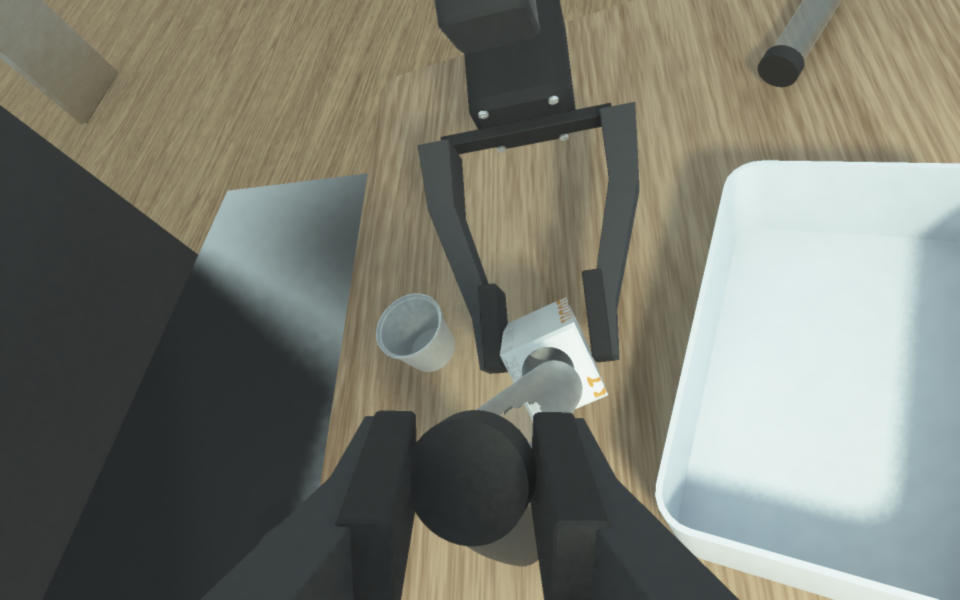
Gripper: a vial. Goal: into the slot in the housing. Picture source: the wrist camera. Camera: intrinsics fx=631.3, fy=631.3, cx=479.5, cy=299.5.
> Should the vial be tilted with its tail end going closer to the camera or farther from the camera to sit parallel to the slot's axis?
Farther
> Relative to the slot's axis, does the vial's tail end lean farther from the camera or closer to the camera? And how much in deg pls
12° closer
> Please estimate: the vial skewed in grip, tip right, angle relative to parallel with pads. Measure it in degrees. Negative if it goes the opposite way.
+16
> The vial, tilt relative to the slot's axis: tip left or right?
Right
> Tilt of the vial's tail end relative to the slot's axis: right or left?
Left
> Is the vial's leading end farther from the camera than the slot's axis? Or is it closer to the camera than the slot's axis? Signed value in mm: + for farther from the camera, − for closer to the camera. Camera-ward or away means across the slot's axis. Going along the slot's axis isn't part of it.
-0.6
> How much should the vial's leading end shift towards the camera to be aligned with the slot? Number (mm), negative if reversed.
-0.6
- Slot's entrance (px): (548, 372)
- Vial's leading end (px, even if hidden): (555, 387)
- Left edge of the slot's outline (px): (521, 375)
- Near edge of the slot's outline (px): (545, 346)
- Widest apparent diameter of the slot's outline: 53 px
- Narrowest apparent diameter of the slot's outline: 50 px
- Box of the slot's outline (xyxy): [521, 346, 574, 397]
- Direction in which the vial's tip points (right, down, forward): [0.26, -0.02, 0.96]
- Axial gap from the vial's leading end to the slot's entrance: 21.1 mm
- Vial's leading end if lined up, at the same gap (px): (550, 389)
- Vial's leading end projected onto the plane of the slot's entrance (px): (552, 370)
